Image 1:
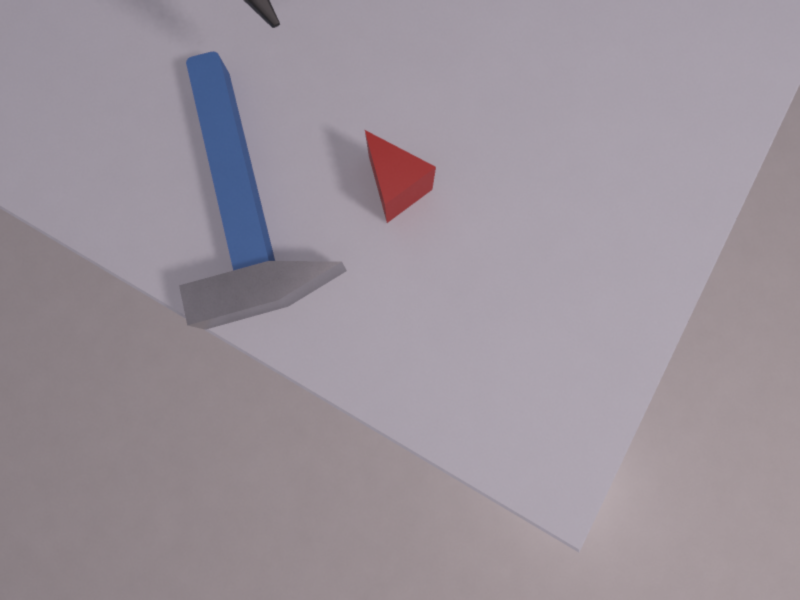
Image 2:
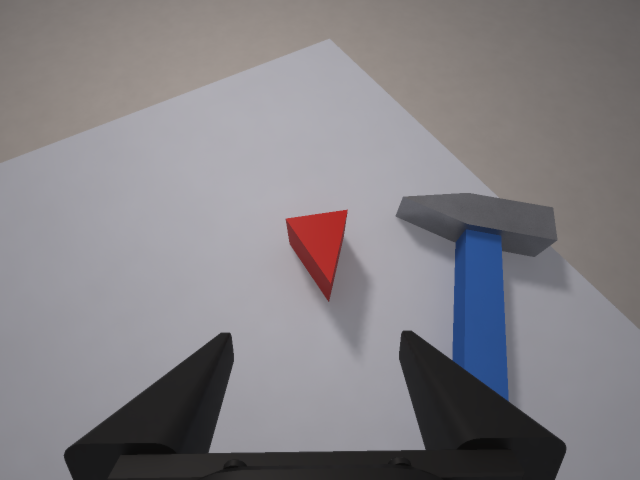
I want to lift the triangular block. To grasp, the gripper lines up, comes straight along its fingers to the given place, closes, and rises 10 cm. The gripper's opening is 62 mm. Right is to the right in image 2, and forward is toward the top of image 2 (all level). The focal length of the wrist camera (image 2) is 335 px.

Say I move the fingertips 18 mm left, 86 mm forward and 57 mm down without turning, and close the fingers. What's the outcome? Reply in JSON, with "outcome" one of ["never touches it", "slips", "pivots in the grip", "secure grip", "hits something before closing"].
{"outcome": "hits something before closing"}

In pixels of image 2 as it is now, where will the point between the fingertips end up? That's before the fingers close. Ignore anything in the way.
(288, 224)

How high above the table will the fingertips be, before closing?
34 mm
